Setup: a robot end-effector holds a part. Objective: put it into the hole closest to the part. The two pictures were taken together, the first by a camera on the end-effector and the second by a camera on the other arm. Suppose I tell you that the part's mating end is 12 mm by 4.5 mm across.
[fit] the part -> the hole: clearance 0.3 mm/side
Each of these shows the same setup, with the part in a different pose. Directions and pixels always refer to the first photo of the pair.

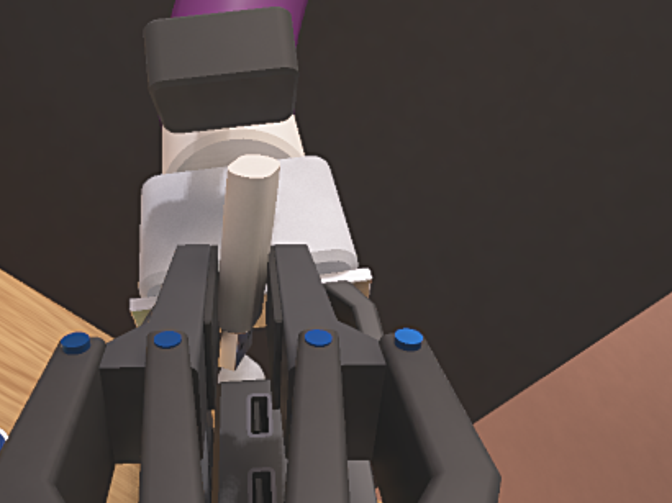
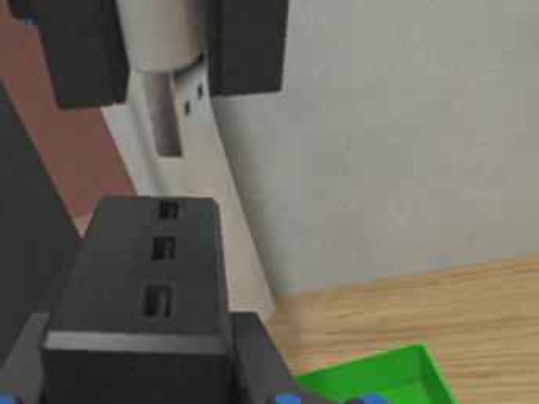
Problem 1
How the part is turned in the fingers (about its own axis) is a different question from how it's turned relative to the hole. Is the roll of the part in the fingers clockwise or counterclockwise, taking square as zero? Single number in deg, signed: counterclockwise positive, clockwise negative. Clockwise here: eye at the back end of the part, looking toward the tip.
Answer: -21

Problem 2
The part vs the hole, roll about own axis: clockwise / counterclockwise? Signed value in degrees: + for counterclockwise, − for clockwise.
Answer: -21

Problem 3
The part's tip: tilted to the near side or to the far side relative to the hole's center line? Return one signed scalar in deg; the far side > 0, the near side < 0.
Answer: -12

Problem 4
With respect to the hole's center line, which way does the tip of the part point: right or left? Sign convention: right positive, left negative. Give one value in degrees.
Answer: -11

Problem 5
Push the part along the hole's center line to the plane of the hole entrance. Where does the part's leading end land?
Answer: (244, 415)

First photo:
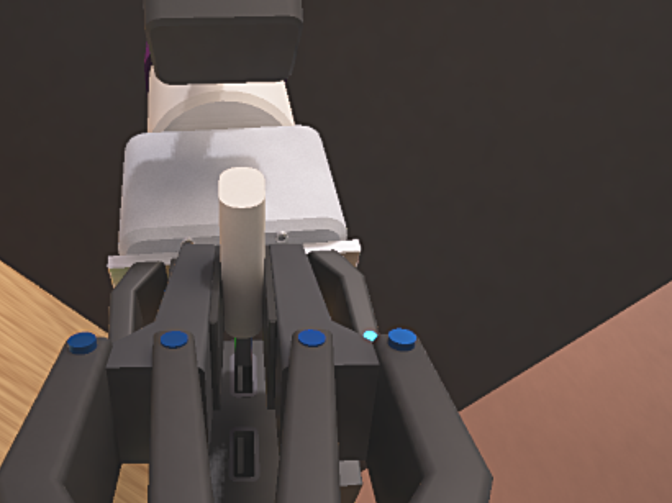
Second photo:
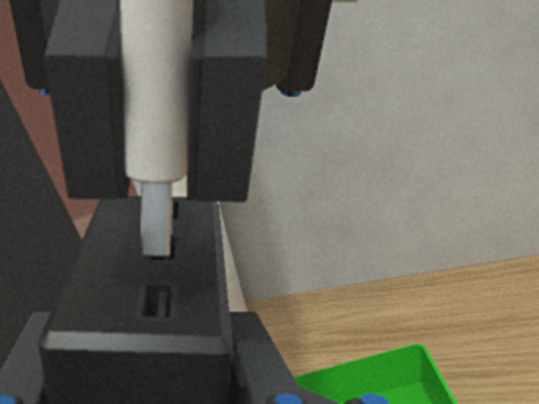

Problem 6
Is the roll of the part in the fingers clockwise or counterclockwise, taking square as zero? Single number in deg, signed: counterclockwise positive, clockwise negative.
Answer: 0

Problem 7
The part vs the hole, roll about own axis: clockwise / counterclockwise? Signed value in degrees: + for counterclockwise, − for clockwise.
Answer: 0

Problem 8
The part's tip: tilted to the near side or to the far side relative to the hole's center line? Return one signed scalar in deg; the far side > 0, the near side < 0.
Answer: 0

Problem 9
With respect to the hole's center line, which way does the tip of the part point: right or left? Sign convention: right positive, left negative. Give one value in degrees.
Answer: 0

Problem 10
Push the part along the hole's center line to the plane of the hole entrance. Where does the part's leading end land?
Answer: (243, 374)

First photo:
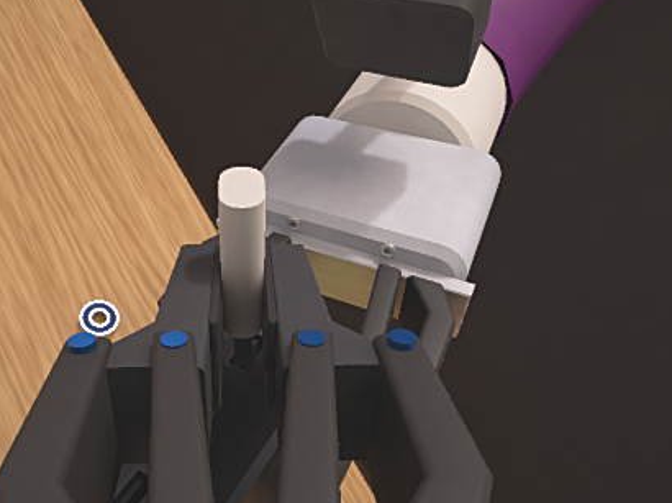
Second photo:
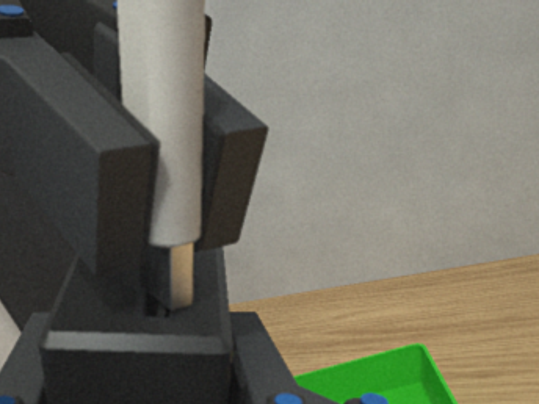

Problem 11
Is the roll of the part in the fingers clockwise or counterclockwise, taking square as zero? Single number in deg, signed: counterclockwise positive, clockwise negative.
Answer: 0

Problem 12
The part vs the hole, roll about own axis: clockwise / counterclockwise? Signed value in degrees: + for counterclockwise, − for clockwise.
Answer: 33

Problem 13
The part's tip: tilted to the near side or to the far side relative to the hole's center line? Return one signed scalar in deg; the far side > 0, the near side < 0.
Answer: 2

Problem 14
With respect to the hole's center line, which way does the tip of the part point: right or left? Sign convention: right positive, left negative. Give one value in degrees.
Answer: 0

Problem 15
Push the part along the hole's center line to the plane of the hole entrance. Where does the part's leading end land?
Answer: (243, 350)
